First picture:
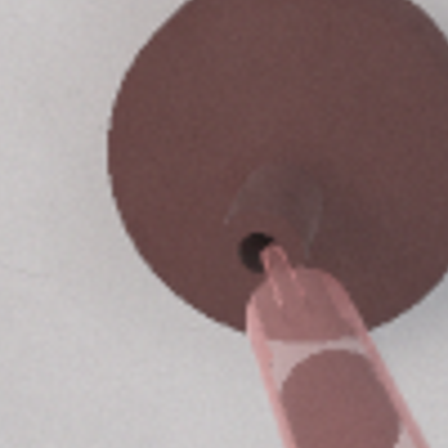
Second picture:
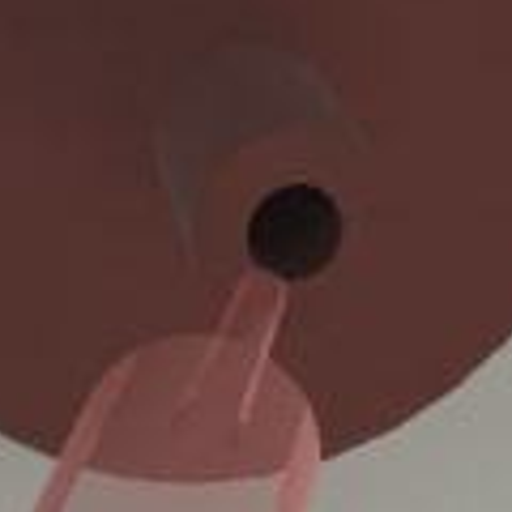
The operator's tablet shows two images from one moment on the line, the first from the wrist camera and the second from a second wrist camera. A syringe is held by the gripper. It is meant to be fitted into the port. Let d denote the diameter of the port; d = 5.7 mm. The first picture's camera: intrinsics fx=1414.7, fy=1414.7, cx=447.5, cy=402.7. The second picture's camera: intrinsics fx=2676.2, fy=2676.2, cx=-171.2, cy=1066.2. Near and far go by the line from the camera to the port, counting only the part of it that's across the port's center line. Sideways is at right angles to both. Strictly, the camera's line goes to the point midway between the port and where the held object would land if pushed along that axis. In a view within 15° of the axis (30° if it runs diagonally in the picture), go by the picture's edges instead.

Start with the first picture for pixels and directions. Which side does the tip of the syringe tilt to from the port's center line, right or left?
Left

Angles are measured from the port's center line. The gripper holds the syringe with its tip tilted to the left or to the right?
The tip is tilted to the left.

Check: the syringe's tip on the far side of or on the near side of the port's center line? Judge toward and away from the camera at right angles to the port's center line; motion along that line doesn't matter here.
Near side

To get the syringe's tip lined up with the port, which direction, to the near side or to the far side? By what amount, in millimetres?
Far side, 2.7 mm

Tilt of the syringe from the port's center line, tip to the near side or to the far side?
Far side
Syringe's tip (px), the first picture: (272,255)
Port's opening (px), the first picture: (259,253)
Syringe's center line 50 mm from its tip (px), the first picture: (337,408)
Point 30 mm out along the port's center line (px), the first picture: (221,343)
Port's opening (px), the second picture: (295,232)
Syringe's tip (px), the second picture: (261,293)
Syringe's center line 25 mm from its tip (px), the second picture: (195,458)
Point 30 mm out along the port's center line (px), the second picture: (382,400)
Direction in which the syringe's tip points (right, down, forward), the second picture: [0.26, -0.56, 0.79]
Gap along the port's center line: 5.7 mm
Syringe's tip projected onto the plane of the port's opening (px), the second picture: (249,265)
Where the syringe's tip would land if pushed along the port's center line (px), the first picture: (278,240)

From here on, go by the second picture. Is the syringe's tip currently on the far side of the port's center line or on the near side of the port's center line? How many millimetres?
Far side, 0.4 mm
